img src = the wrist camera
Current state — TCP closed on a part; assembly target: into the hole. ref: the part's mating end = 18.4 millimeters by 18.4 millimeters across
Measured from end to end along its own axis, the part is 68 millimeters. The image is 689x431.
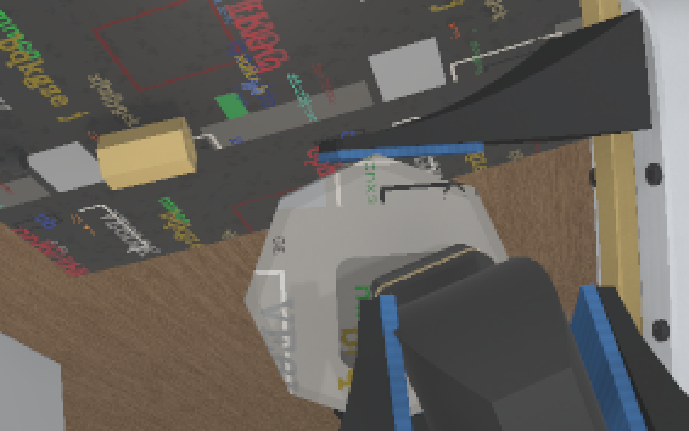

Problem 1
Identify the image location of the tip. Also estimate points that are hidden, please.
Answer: (436, 308)

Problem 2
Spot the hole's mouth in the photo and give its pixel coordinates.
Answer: (394, 311)

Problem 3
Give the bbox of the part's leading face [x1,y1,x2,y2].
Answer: [369, 241, 501, 374]

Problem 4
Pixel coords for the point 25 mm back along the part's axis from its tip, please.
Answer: (464, 338)

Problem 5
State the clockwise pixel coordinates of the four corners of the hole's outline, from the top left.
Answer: (334, 258), (448, 250), (453, 361), (340, 370)

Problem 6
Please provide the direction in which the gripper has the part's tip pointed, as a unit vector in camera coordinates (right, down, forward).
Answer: [-0.02, 0.09, 1.00]

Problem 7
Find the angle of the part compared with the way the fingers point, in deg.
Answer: 36.2

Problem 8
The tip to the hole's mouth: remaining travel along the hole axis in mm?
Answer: Can't tell exactly from nearly end-on: probably 2 to 19 mm. A side view would help.

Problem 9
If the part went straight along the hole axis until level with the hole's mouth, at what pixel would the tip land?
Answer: (429, 302)

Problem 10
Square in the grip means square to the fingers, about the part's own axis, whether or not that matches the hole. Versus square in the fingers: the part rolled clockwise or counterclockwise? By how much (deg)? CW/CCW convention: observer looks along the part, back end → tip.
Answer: 21.5° counterclockwise

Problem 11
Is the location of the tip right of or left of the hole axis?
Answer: Right

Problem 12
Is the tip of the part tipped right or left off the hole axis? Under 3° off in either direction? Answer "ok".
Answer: ok

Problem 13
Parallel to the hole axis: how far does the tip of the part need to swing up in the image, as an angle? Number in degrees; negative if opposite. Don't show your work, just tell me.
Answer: -1.6

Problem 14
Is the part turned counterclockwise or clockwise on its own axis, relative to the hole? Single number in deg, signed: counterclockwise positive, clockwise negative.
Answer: 19.1

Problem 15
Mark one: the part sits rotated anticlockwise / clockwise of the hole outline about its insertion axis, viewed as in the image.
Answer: anticlockwise
